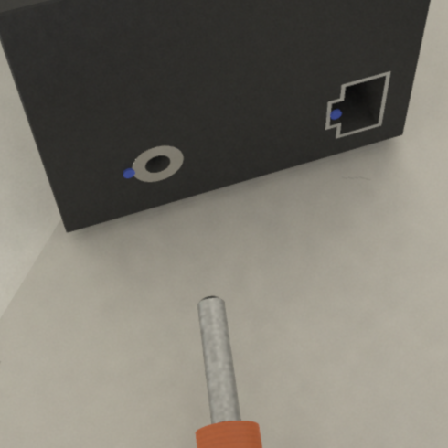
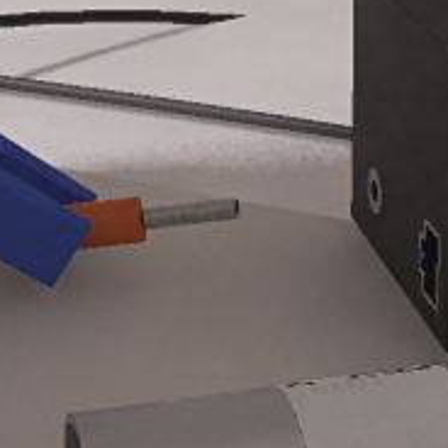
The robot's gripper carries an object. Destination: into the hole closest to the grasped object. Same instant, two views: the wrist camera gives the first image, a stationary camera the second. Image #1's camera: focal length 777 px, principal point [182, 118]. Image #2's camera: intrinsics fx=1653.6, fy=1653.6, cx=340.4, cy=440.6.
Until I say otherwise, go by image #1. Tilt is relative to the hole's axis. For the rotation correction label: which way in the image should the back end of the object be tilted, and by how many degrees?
Right, 12°
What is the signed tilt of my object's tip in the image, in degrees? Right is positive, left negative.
12°
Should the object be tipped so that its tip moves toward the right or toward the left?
Its tip should move toward the left.
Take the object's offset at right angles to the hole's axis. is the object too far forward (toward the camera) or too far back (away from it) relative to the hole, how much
too far back, 0.9 mm
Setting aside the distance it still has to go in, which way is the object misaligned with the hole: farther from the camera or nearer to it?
Farther
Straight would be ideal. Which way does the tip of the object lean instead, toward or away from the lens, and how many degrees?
Toward the lens, 5°
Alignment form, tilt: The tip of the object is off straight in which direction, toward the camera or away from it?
The tip is off straight by 5° toward the camera.
